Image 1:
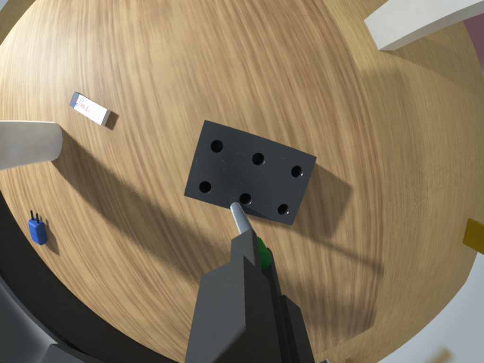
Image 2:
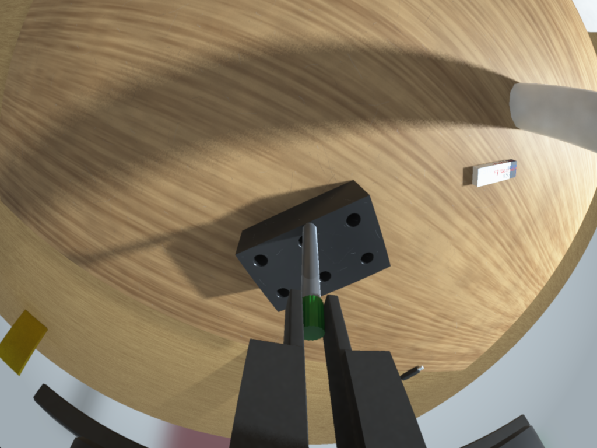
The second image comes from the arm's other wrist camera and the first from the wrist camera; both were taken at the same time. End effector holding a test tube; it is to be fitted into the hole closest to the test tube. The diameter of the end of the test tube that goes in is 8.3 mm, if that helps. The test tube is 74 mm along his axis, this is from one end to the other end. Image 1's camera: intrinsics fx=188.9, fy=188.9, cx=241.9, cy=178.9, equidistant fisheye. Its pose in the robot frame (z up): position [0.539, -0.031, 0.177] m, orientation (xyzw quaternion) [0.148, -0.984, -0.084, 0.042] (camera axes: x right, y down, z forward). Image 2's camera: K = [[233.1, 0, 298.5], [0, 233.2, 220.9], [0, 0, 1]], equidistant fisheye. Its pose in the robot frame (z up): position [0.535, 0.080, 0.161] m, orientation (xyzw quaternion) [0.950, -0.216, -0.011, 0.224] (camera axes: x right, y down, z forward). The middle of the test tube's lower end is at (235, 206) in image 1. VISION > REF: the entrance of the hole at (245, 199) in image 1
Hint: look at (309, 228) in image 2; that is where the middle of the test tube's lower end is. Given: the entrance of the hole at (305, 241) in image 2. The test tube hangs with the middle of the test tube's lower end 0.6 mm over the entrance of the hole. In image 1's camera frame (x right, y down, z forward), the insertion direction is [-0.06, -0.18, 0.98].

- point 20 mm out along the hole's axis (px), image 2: (309, 259)
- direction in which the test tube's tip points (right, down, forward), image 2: [0.03, -0.50, 0.87]
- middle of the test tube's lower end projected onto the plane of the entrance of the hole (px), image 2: (309, 227)
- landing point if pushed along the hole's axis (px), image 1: (235, 206)
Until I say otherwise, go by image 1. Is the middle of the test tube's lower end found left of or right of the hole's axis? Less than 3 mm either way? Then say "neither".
left
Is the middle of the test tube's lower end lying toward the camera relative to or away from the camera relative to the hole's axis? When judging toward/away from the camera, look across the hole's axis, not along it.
away
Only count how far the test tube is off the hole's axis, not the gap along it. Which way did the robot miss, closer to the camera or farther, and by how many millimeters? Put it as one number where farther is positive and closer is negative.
+5 mm
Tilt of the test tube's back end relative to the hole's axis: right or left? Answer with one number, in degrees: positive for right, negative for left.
7.1
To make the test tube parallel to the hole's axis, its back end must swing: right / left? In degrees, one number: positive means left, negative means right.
7.1
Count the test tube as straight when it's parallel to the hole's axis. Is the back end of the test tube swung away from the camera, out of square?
Yes
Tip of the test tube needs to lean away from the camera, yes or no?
Yes
